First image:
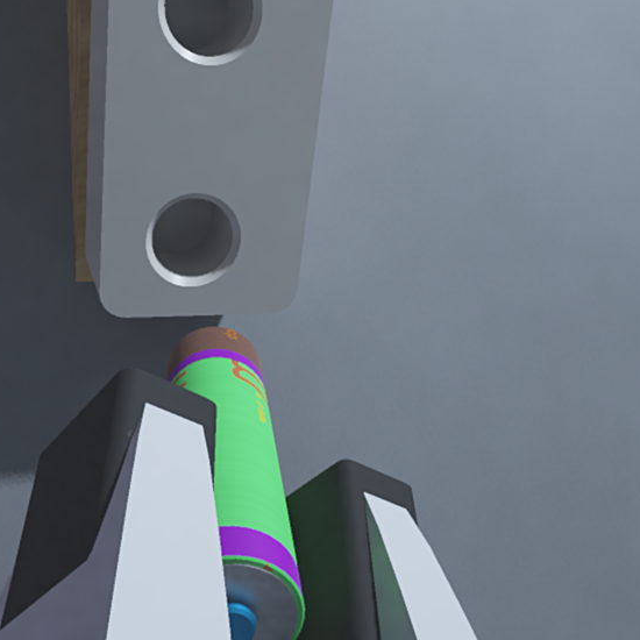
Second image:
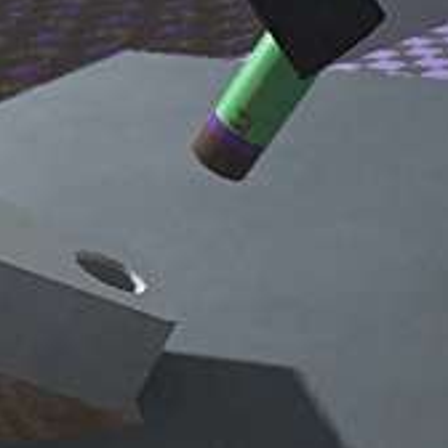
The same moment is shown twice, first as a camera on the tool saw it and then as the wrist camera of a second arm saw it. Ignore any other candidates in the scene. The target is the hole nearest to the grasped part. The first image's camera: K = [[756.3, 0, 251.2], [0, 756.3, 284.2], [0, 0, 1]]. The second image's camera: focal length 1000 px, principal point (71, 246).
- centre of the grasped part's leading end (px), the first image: (214, 367)
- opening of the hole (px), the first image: (194, 240)
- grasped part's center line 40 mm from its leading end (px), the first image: (224, 546)
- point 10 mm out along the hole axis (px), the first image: (207, 256)
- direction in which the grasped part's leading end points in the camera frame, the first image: [-0.07, -0.37, 0.93]
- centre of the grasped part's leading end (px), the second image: (217, 162)
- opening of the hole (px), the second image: (109, 271)
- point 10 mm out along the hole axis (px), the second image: (127, 235)
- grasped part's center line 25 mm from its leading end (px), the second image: (279, 72)
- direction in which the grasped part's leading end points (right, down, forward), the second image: [-0.46, 0.73, 0.51]
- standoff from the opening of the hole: 35 mm
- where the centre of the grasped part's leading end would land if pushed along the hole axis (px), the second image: (148, 292)
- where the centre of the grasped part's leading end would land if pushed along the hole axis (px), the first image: (167, 287)
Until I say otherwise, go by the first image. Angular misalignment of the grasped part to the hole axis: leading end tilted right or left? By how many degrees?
right, 13°
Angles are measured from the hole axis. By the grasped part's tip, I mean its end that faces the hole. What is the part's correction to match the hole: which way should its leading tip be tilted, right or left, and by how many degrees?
Left, 13 degrees
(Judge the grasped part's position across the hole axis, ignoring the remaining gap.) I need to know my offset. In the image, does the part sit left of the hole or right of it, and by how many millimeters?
Left of it, 6 mm
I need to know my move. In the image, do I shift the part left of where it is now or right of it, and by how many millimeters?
Right of it, 6 mm
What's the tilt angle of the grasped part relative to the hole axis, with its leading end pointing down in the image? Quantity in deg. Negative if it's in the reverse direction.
0
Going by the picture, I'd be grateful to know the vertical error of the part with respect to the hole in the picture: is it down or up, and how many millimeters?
Down, 9 mm
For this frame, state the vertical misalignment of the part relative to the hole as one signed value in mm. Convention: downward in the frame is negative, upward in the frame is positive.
-9 mm
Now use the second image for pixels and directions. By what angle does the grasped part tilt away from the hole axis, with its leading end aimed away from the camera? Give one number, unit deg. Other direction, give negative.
12
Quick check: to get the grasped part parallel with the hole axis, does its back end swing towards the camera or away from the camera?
away
